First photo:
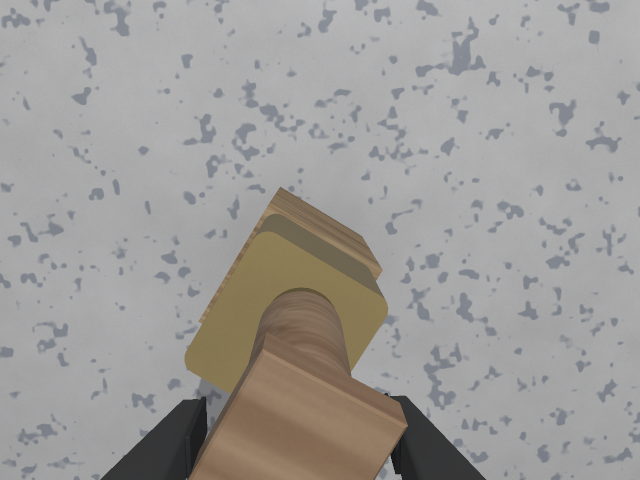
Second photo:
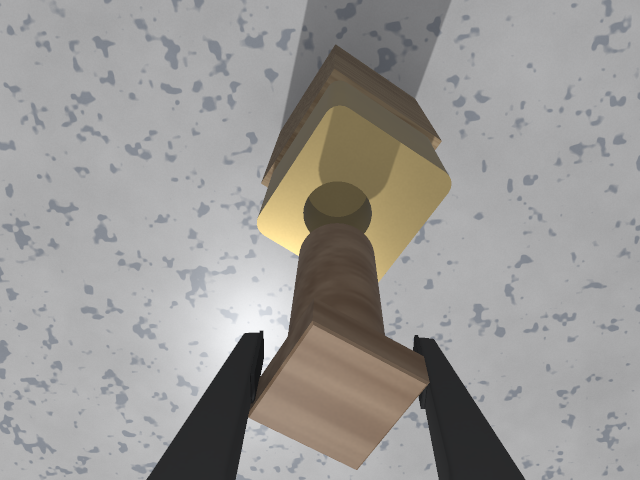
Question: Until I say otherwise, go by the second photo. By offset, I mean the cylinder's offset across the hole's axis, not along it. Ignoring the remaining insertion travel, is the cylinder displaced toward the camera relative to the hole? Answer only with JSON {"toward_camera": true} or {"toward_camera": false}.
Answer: {"toward_camera": false}
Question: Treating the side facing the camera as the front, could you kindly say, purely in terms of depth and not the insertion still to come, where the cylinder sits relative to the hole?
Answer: Behind it
